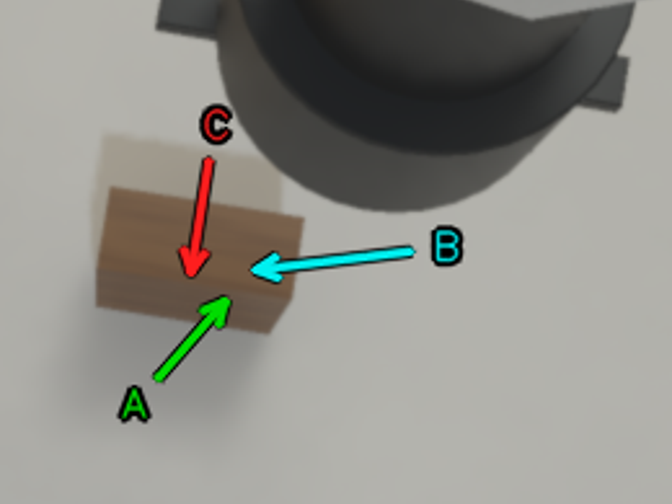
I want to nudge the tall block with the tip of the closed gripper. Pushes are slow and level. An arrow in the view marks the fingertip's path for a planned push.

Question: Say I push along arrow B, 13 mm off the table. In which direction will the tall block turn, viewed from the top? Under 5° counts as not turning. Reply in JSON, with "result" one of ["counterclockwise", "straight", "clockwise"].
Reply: {"result": "straight"}
